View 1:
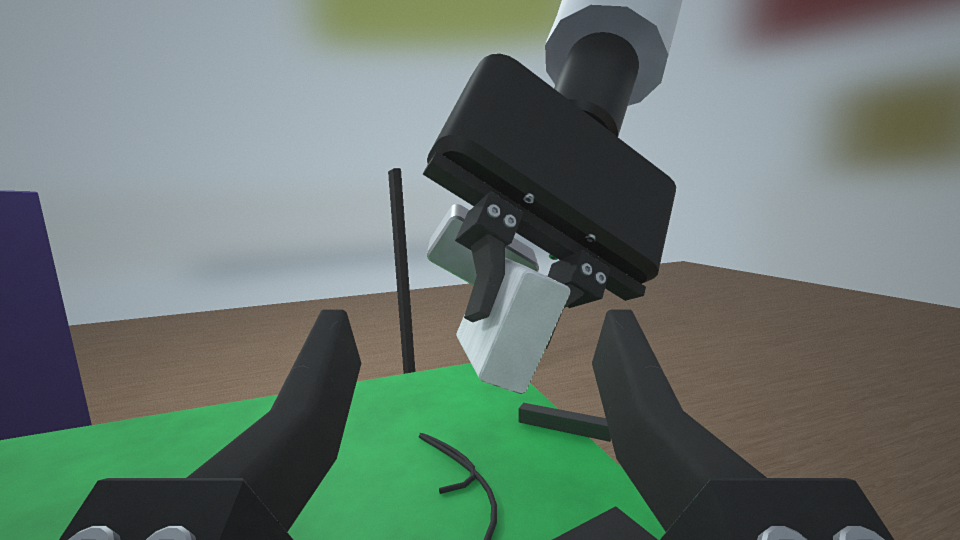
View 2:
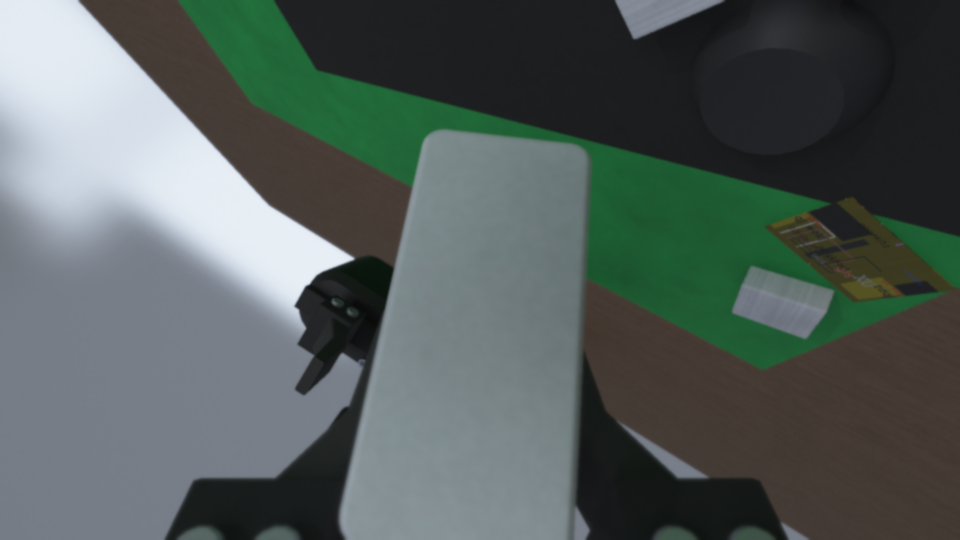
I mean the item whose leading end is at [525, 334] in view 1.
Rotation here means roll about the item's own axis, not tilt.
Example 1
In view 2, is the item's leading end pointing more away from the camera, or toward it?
Away
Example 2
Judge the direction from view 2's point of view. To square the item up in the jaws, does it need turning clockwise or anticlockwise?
Anticlockwise
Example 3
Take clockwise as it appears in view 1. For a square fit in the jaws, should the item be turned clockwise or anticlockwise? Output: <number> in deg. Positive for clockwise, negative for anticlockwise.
8
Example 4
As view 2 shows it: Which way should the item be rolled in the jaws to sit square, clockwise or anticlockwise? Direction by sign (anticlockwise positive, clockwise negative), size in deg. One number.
8
